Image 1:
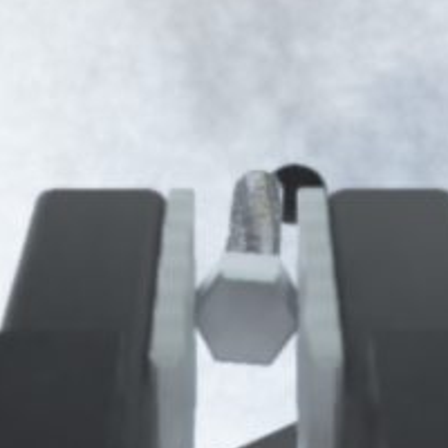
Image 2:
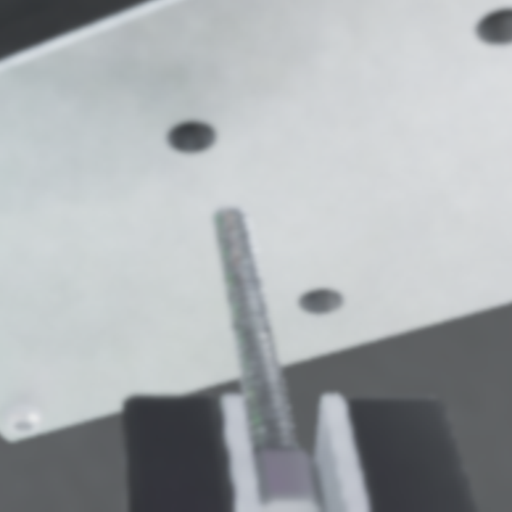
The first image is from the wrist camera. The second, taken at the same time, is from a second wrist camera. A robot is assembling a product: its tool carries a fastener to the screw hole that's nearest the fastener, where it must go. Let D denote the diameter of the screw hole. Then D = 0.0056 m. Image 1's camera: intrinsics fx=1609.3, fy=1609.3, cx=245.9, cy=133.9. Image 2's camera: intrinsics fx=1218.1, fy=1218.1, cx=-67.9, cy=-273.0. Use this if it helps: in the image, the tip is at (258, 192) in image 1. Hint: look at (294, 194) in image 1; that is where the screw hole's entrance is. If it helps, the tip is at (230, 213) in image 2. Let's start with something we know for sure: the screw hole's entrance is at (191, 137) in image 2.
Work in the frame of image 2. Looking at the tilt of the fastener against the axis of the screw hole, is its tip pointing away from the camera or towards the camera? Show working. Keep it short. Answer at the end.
Tip at (230, 213)
20 mm back along its center line: (269, 420)
If it were straight, that would be at (266, 411)
The difference has a component of 10.3 px away from the camera
At about 5.9 px/mm, that's 10.3 / 5.9 = 1.7 mm
Its back end leans asin(1.7 / 20) = 5° that way, so its tip points towards the camera
Answer: Towards
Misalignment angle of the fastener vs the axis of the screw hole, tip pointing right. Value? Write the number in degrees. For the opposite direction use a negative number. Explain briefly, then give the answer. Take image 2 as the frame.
Tip at (230, 213)
20 mm back along its center line: (269, 420)
If it were straight, that would be at (266, 411)
The difference has a component of 2.2 px right
At about 11.38 px/mm, that's 2.2 / 11.38 = 0.2 mm
Its back end leans asin(0.2 / 20) = 1° that way, so its tip points left
Answer: -1
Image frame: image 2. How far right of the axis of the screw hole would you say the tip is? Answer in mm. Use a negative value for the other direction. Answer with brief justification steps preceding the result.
Tip at (230, 213), screw hole at (191, 137)
Gap along the axis ≈ 7.1 mm
Pushed straight in, it lands at (219, 155)
Its miss has a component of 24.4 px right
Scale that way ≈ 9.46 px/mm
Offset = 24.4 / 9.46 = 2.6 mm
Answer: 2.6
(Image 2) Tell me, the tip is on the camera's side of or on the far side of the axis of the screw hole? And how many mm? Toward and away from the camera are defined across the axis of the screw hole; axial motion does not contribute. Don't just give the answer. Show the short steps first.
Image 2: tip at (230, 213), screw hole at (191, 137)
Image 1: tip at (258, 192), screw hole at (294, 194)
Let g be the gap along the axis, d the offset away from image 2's camera, and s the offset to the right in image 2
s ≈ 2.6 mm
In image 2 it looks 7.8 mm out along the axis: 0.79 g + 0.61 d - 0.01 s = 7.8
In image 1 it looks -0.3 mm out along the axis: 0.37 g - 0.92 d + 0.09 s = -0.3
Solving: g = 7.2 mm, d = 3.5 mm
Answer: 3.5 mm to the far side
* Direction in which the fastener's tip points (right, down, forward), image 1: [0.04, -0.26, 0.97]
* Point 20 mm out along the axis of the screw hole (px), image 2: (220, 315)
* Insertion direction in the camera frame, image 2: [0.04, -0.55, 0.84]
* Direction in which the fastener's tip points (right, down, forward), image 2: [0.01, -0.62, 0.79]
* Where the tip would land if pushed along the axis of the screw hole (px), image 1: (258, 160)
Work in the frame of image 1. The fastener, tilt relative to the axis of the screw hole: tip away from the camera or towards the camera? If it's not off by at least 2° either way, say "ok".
Away
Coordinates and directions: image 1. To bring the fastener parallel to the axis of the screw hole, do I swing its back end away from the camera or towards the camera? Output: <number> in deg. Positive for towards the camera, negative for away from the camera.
-5
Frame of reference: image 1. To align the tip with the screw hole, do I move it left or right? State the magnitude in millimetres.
3.0 mm right
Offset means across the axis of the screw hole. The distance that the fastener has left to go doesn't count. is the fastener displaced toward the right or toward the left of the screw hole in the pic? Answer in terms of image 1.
toward the left
